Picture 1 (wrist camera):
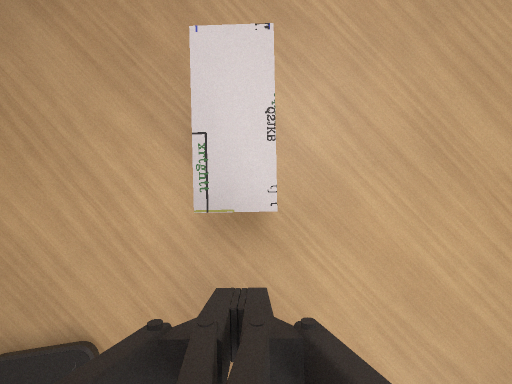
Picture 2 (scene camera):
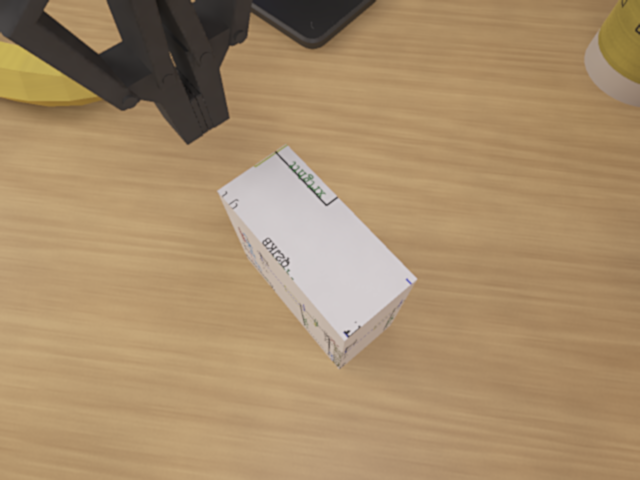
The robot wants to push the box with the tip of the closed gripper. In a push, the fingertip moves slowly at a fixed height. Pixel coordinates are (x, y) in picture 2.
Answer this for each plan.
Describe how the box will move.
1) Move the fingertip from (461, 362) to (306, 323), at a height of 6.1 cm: It slides, and turns clockwise by about 20° (seen from above).
